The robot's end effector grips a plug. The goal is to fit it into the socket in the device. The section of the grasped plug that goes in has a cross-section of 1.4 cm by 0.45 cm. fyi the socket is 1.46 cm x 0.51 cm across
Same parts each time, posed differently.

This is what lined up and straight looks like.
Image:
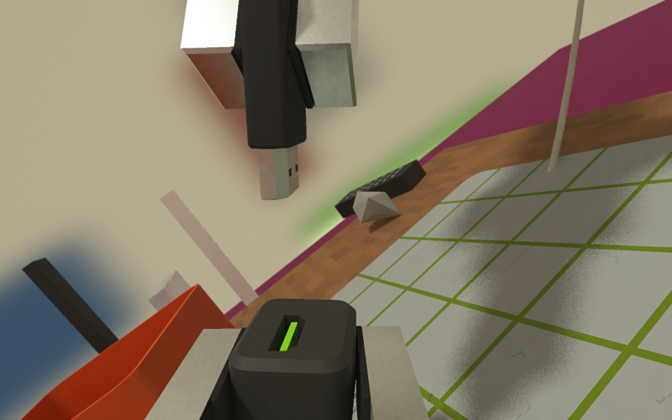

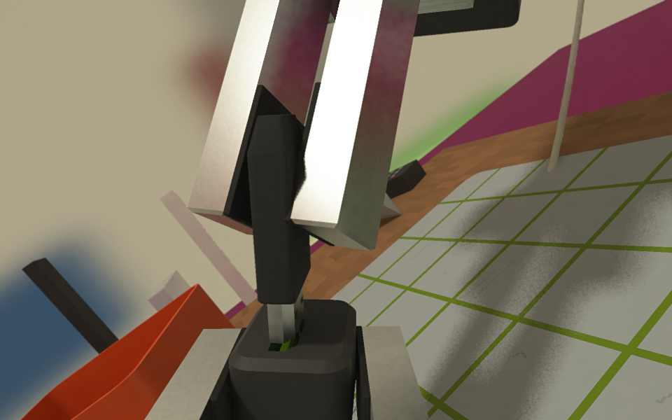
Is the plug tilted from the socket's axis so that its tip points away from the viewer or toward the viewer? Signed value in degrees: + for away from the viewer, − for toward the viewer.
0
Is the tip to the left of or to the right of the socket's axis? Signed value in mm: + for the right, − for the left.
0.1
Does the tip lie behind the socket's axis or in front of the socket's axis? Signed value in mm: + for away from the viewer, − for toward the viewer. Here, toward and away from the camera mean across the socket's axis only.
0.3
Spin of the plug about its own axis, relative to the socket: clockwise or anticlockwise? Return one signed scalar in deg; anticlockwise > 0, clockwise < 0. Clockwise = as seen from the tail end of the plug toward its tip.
0

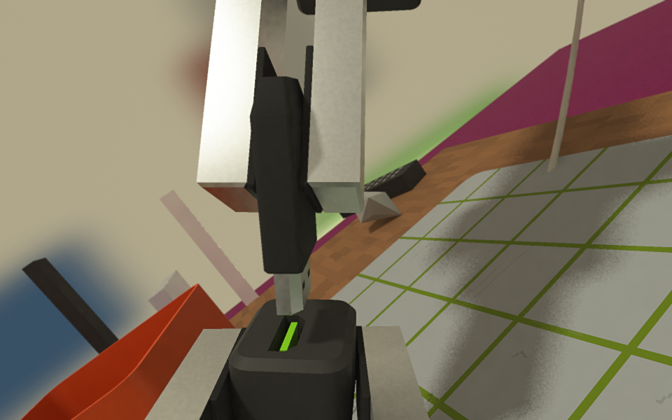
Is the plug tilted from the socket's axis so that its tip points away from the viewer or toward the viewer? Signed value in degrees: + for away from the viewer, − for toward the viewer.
1
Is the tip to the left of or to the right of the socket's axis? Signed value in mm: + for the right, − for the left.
1.7
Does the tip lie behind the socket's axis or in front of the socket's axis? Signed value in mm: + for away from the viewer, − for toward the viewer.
-0.8
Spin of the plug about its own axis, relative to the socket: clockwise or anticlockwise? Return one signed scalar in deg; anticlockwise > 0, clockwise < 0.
0

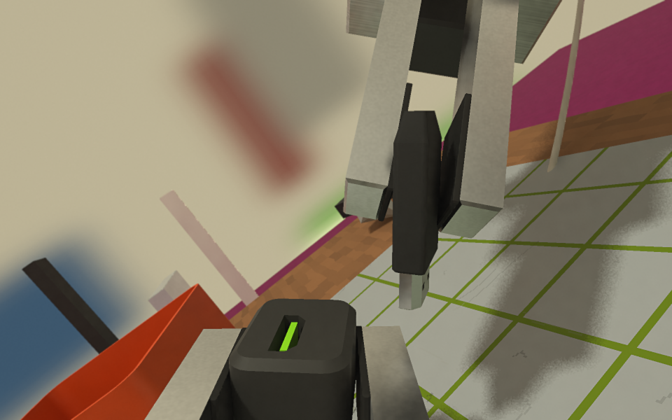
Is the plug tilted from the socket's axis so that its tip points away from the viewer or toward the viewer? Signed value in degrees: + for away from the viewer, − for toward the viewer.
0
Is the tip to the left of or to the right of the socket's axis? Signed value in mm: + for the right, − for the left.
27.3
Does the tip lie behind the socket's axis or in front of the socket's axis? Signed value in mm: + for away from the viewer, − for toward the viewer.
13.2
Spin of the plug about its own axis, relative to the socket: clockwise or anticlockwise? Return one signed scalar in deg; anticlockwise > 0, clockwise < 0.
-16

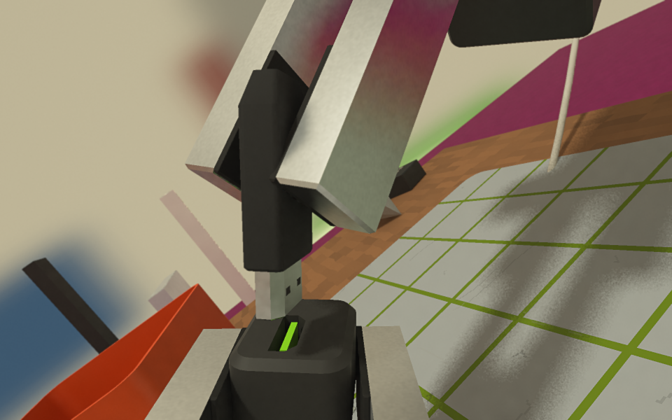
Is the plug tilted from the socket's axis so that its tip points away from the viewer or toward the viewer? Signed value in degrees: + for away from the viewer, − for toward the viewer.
-7
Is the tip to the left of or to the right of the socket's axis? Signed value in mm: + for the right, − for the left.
-1.0
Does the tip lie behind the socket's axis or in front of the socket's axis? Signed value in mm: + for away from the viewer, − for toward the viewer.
-5.5
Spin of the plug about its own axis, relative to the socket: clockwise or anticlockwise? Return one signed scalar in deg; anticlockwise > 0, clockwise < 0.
-7

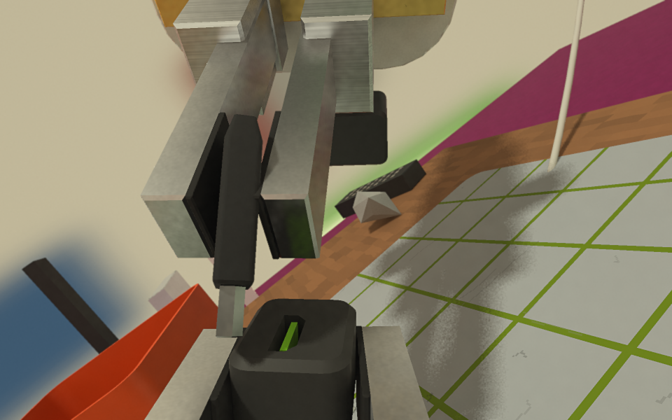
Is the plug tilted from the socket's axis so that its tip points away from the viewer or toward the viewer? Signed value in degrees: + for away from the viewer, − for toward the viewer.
-26
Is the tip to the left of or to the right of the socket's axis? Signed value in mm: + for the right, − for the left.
-11.5
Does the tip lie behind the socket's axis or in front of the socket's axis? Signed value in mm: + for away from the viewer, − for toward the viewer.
-4.6
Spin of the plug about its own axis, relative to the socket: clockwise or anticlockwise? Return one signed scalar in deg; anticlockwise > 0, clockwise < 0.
19

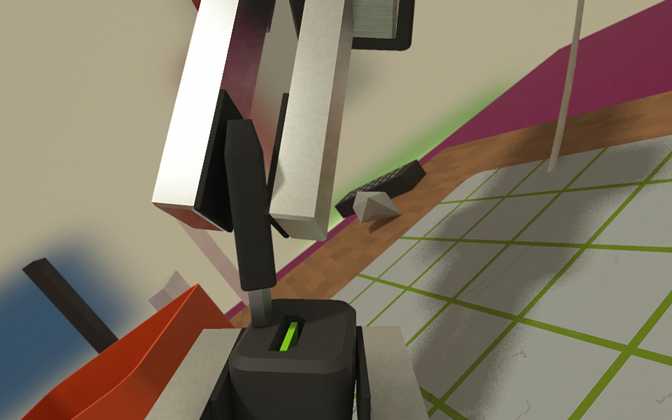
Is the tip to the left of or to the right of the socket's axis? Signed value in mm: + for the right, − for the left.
-5.6
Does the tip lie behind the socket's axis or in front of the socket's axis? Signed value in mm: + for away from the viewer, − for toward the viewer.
9.4
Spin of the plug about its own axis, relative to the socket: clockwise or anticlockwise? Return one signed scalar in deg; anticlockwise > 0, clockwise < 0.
20
